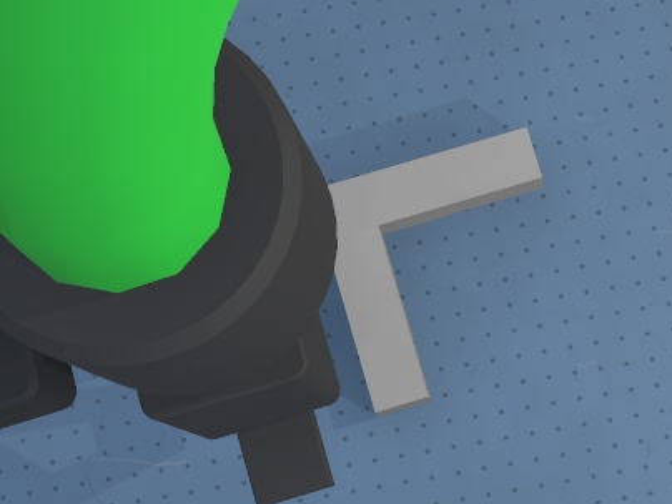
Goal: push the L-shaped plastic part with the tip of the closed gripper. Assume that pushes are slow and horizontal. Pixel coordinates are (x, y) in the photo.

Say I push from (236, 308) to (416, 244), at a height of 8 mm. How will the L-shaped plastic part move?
It slides along with almost no turn.
